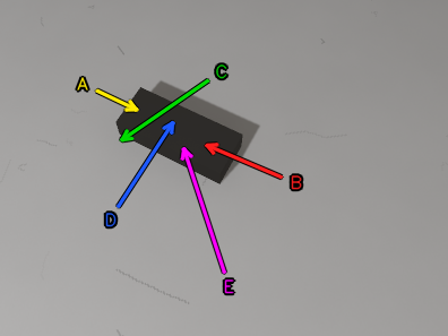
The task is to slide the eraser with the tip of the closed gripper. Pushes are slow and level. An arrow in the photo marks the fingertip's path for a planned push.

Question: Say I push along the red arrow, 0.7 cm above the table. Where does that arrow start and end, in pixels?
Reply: From (281, 177) to (206, 145)

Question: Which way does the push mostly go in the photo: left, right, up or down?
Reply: left

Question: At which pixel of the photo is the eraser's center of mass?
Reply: (179, 134)

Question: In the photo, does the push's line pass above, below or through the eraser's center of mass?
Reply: Through it

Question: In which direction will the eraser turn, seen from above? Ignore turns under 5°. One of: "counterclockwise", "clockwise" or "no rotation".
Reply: no rotation
